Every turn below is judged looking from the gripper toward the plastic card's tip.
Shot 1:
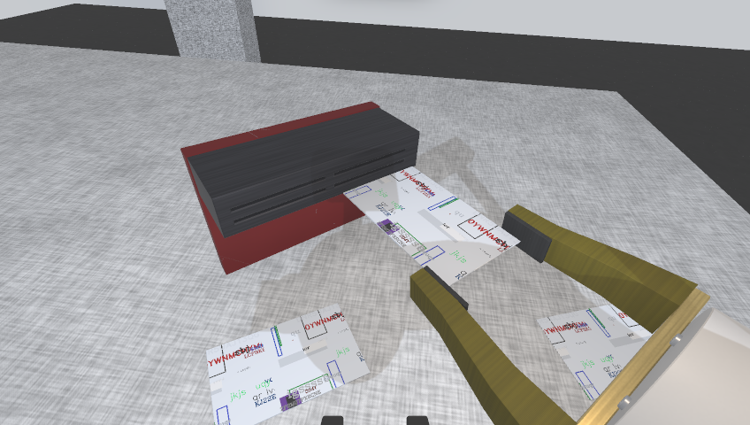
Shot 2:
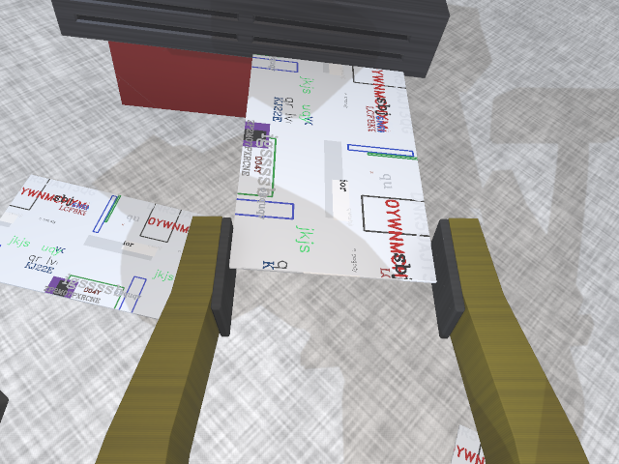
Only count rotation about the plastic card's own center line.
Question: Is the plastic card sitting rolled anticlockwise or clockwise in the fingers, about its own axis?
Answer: clockwise
